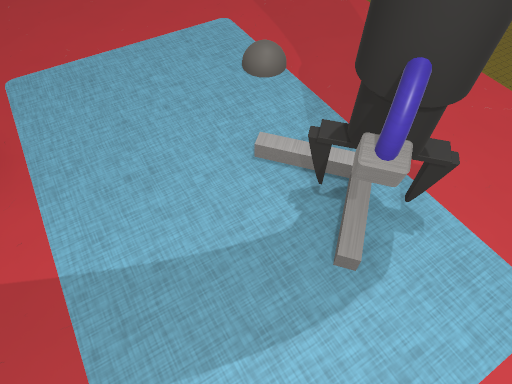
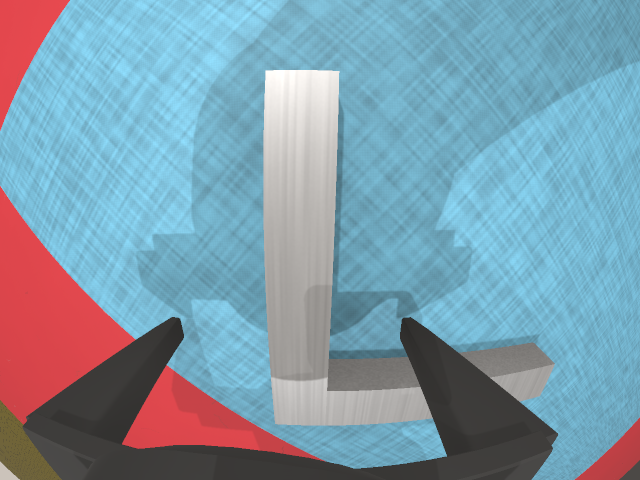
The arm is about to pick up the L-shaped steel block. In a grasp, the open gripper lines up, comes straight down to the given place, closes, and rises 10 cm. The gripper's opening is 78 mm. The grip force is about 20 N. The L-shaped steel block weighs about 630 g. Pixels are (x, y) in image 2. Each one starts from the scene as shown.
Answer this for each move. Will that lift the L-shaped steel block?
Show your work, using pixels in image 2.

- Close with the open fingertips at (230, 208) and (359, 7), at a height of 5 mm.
Way in: clear.
The fingers overlap it by 14 mm from their tips.
They meet a corner or a slope.
That's too steep for friction to hold.
Answer: No

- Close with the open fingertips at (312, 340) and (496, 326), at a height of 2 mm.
Way in: a finger hits the L-shaped steel block at (306, 376).
Answer: No
